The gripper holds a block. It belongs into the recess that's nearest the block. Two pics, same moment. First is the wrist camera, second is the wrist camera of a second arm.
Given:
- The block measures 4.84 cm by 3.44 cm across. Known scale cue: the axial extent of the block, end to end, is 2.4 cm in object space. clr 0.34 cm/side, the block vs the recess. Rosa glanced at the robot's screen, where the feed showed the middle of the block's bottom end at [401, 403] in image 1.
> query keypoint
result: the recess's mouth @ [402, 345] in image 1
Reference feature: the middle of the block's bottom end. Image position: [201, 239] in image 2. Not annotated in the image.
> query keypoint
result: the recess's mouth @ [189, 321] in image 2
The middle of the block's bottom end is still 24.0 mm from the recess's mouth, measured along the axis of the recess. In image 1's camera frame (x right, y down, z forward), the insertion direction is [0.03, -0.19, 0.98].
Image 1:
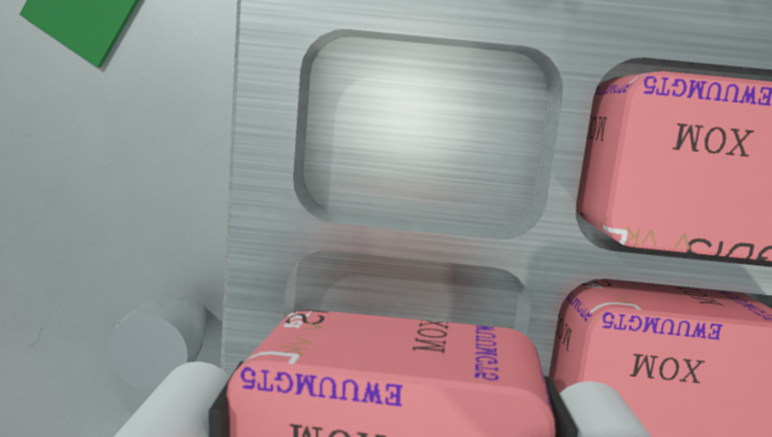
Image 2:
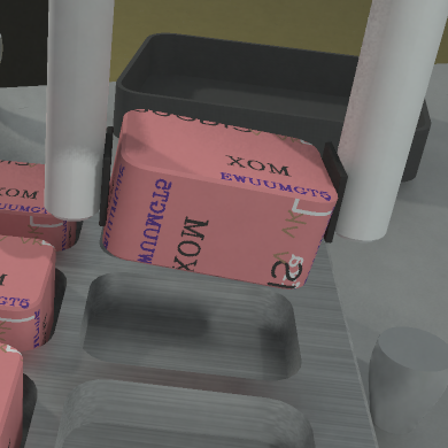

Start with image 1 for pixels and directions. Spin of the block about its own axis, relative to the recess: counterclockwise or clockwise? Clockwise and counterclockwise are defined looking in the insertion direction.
Counterclockwise

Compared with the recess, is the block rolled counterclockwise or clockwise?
Counterclockwise

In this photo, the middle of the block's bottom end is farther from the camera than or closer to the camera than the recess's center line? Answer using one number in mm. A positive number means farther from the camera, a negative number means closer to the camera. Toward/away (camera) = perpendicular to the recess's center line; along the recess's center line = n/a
1.3

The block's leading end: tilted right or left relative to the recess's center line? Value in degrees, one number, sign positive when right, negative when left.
7
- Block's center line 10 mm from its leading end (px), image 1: [394, 432]
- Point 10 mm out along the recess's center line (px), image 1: [402, 364]
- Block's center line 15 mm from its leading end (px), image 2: [216, 184]
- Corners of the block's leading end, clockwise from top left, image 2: [109, 191], [284, 224], [305, 293], [104, 256]
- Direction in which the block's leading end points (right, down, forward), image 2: [-0.17, 0.83, 0.53]
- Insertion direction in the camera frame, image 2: [-0.05, 0.84, 0.54]
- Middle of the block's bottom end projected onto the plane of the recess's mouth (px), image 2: [189, 318]
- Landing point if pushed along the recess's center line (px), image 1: [402, 351]

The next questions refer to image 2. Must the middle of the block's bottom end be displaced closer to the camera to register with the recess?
Yes

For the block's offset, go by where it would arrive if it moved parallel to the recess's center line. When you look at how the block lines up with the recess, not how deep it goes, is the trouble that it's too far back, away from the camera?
Yes
